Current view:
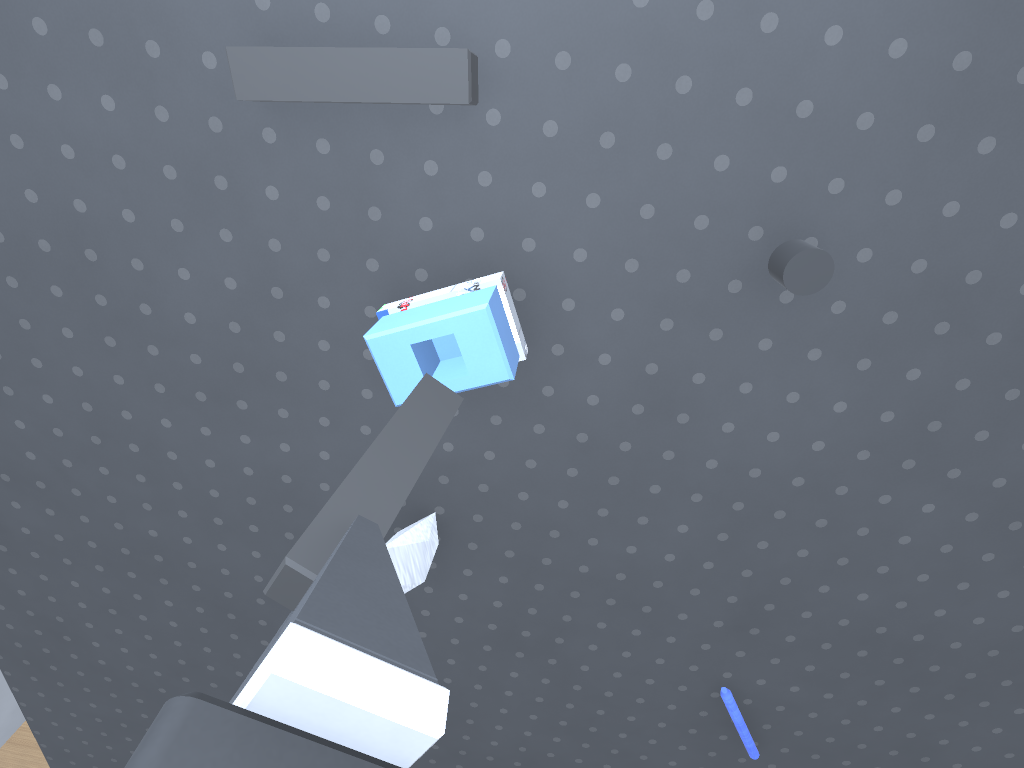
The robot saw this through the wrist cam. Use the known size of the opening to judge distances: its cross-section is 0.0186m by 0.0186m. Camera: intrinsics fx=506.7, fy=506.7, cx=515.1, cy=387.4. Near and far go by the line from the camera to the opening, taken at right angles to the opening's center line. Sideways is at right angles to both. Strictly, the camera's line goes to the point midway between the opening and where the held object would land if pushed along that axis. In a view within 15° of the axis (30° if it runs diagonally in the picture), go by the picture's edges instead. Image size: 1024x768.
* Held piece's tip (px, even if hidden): (435, 399)
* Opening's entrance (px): (440, 360)
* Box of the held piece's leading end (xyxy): [410, 374, 461, 422]
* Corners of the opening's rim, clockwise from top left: (410, 344), (453, 333), (469, 375), (427, 385)
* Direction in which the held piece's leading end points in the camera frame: [0.20, -0.48, 0.85]
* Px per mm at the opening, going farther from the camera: 2.2
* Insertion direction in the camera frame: [0.10, -0.46, 0.88]
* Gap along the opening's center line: 20.6 mm
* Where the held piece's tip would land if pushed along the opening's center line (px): (447, 374)

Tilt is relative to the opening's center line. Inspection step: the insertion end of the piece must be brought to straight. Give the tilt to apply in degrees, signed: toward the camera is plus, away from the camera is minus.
-4.6°

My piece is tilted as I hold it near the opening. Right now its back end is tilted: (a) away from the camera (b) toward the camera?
a

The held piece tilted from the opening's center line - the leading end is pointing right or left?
Right

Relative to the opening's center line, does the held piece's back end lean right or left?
Left

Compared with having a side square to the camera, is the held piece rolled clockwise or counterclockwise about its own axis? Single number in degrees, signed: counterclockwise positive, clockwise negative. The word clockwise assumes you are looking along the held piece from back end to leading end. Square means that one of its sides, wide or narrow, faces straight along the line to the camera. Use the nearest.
-1.7

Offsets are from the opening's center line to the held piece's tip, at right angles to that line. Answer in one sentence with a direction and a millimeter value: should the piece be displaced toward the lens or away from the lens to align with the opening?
It should be displaced 4.4 mm toward the lens.
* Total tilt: 6.3°
